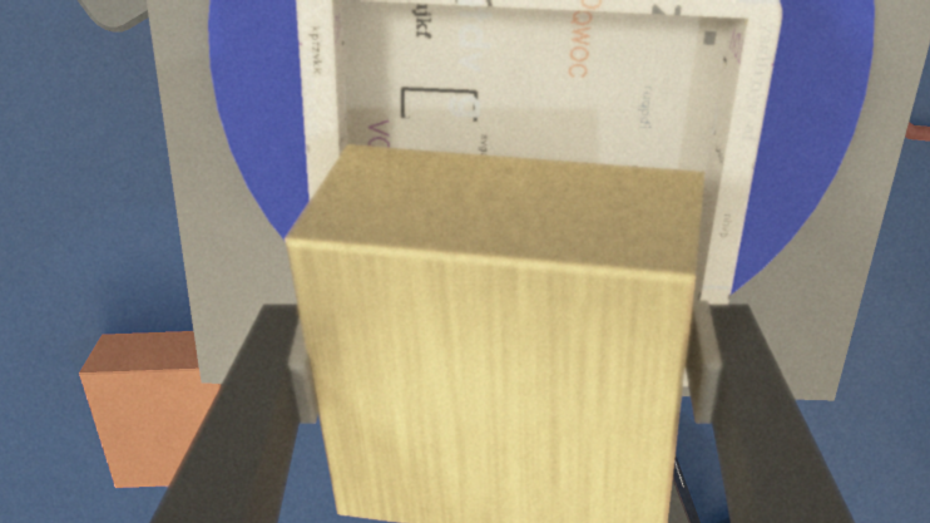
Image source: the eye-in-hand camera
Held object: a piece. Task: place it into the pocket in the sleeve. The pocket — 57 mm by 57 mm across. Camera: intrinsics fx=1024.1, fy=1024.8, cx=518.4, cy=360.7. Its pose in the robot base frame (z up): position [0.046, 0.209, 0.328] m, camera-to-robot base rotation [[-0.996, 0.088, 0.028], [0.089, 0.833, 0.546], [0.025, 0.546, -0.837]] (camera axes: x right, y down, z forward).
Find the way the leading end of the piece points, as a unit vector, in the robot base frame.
[-0.22, -0.09, -0.97]
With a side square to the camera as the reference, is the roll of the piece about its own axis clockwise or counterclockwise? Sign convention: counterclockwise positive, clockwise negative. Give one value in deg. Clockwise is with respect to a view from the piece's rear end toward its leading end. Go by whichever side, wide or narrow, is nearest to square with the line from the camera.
14
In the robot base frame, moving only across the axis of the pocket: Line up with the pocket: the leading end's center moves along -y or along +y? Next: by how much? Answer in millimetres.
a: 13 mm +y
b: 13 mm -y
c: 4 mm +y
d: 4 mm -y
b
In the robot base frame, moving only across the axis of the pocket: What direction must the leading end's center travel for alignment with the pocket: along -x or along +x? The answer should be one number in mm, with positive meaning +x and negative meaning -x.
-2
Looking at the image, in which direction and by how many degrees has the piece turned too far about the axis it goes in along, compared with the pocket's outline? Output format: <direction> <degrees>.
counterclockwise 3
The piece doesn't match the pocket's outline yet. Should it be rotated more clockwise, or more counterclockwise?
It should be rotated more clockwise.
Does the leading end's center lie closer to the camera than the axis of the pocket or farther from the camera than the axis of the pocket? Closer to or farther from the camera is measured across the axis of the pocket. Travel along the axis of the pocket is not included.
farther
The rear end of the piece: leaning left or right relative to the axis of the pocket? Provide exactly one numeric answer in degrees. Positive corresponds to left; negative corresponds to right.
12
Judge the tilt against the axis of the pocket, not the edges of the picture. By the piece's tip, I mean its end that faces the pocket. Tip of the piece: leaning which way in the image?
Right
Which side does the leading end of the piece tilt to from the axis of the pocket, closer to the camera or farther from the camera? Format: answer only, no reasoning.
closer
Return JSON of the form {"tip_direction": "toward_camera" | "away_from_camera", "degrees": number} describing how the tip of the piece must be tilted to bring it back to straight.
{"tip_direction": "away_from_camera", "degrees": 6}
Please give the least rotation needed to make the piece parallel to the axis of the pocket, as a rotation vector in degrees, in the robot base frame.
[5, -13, 0]
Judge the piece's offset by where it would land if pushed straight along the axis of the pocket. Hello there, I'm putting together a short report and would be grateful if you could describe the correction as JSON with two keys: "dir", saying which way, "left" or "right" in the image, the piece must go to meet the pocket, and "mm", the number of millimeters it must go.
{"dir": "right", "mm": 2}
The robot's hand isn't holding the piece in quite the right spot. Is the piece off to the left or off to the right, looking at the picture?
It's off to the left.
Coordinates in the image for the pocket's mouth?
x=530, y=201
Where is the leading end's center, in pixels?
x=524, y=302
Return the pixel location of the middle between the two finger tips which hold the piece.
x=506, y=328
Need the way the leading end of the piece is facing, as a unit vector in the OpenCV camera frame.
[0.18, -0.63, 0.76]
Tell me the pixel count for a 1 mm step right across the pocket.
6.6
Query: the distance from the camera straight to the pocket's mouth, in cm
15.7 cm
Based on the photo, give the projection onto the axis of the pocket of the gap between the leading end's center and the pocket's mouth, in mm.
8 mm
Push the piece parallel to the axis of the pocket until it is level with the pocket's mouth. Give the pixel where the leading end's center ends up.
x=522, y=277
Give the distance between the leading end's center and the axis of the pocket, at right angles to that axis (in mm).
13 mm
